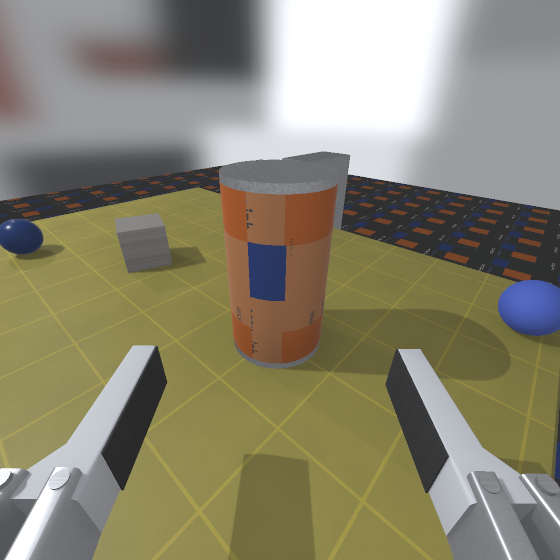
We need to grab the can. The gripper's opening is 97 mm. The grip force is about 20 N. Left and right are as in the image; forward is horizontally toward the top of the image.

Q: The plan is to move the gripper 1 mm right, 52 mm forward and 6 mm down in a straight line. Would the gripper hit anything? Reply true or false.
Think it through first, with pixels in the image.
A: Path of the gripper's tip: (276, 366) to (279, 305)
Height above the table: 58 mm to 51 mm
Nothing is in the way.
Answer: false
